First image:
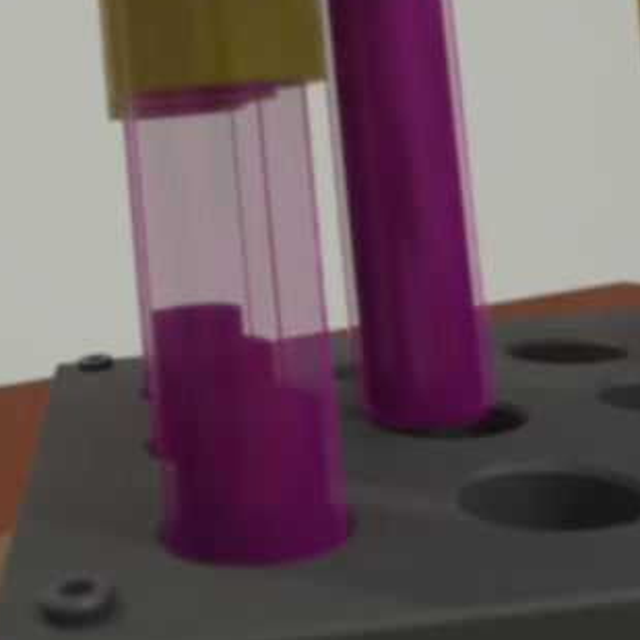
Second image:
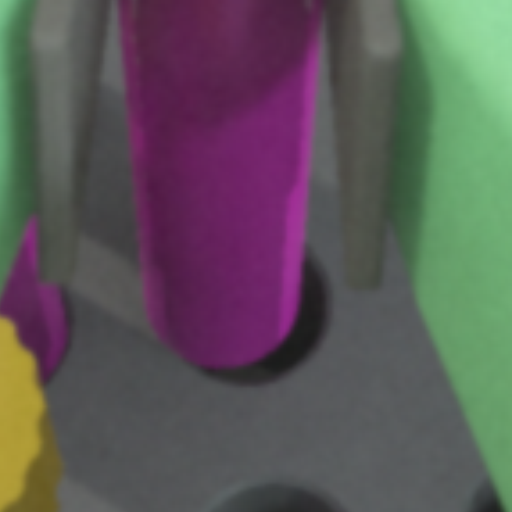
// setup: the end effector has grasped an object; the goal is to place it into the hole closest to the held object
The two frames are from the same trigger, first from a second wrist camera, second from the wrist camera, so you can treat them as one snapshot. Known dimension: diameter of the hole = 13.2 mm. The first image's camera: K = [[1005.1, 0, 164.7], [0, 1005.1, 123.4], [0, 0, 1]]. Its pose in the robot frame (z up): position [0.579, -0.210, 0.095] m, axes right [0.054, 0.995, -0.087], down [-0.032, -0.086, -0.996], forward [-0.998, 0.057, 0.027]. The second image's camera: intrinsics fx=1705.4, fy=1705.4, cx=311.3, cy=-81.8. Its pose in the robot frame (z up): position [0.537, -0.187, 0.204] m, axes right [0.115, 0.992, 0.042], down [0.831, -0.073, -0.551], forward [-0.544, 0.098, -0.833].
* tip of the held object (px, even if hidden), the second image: [221, 298]
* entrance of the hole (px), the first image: [449, 416]
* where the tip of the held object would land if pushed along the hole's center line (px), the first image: [426, 418]
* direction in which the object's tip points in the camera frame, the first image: [0.08, 0.99, -0.08]
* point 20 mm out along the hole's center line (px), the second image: [250, 201]
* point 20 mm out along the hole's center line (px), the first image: [428, 202]
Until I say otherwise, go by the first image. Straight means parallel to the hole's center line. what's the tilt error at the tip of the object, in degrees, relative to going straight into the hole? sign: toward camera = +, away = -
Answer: +2.7°
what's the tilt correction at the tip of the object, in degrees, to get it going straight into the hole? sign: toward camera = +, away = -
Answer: -2.7°
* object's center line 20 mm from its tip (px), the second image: [221, 186]
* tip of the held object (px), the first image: [425, 413]
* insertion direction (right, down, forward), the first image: [0.09, 1.00, -0.03]
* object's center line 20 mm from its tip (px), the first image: [403, 199]
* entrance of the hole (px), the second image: [247, 301]
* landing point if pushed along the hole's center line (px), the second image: [221, 300]
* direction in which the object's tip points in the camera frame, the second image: [-0.04, 0.59, 0.81]
